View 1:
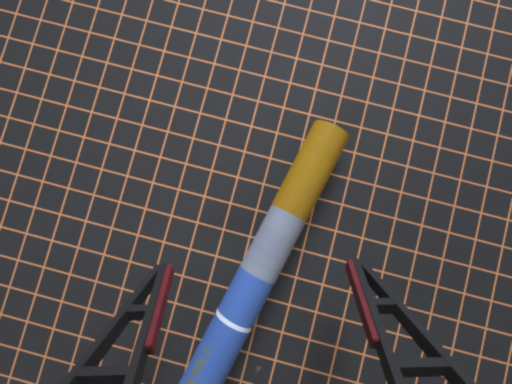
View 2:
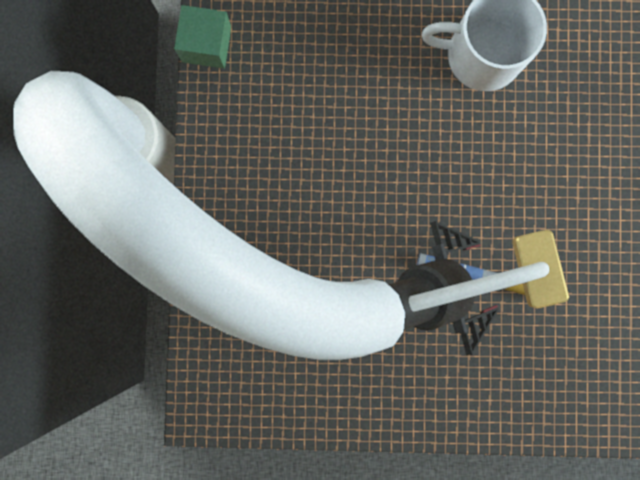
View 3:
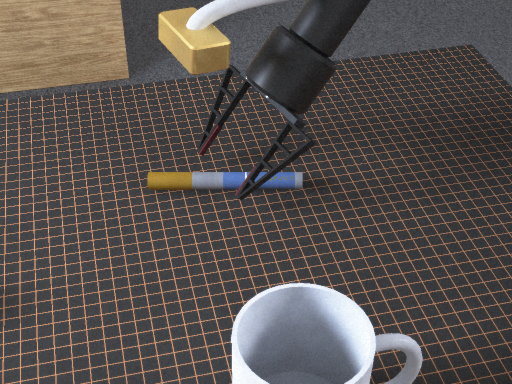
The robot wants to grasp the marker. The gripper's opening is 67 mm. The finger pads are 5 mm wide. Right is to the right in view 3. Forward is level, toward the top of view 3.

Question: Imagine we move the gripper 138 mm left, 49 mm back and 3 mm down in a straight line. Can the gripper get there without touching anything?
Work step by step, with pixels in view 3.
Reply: Path of the gripper's tip: (218, 174) to (54, 211)
Height above the table: 16 mm to 14 mm
Nothing is in the way.
Answer: Yes.
